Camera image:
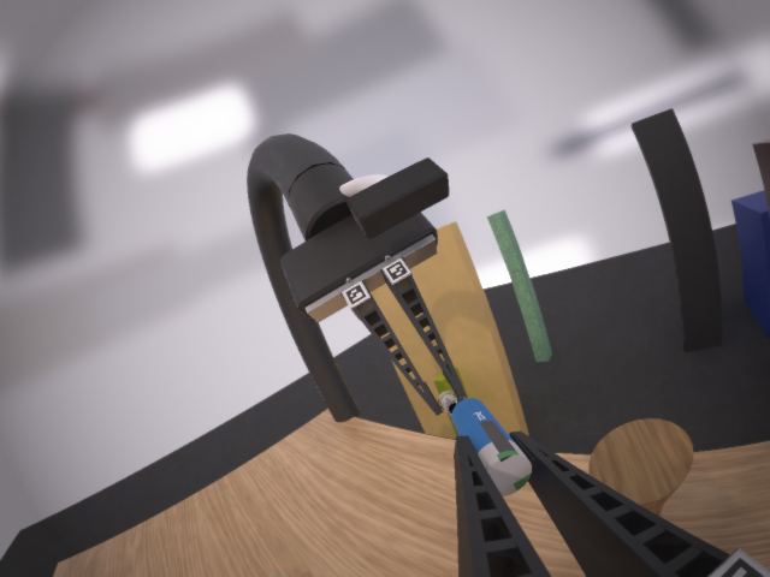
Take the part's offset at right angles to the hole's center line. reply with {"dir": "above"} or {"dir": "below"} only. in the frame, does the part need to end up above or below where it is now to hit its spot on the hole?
{"dir": "below"}

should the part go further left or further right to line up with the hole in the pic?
further left

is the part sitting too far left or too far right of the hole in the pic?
too far right

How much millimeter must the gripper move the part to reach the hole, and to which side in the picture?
1.4 mm to the left

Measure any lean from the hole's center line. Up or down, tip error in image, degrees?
Up 9°
